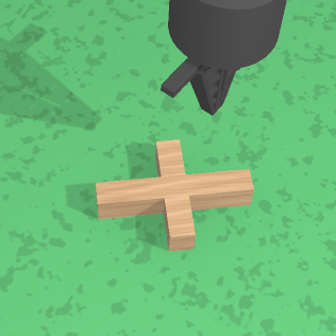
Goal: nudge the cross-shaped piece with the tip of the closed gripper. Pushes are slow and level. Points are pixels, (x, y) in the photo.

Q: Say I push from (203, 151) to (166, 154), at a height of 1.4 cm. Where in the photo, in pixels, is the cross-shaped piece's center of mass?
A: (174, 194)

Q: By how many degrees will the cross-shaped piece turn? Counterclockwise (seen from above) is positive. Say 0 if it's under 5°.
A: 21
